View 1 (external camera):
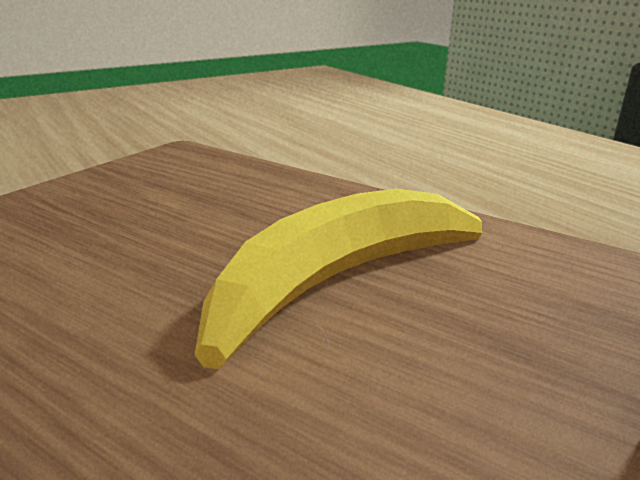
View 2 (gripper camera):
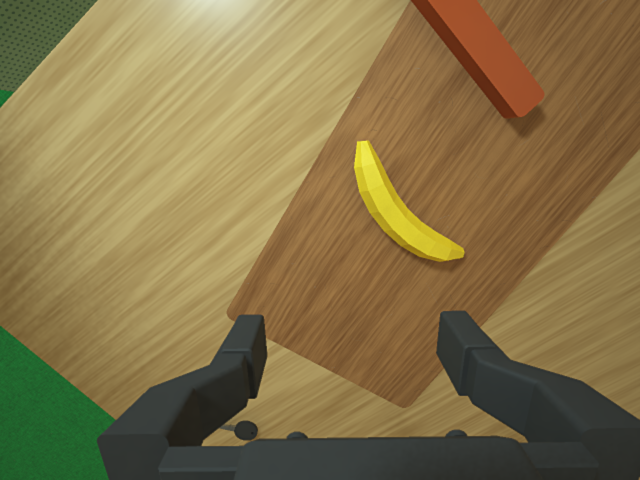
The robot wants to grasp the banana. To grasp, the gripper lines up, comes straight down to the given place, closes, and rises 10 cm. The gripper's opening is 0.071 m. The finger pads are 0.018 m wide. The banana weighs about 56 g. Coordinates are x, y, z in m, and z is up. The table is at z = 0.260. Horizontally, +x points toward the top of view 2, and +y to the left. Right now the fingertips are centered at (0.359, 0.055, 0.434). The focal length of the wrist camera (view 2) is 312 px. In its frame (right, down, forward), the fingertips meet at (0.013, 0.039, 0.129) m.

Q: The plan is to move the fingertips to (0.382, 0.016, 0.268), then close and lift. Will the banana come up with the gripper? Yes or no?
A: Yes

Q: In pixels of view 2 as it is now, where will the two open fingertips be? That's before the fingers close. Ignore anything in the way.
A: (340, 203) and (419, 201)

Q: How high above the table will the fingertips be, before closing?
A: 0.008 m

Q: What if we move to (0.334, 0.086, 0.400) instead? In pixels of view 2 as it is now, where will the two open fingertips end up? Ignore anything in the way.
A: (222, 337) and (352, 335)
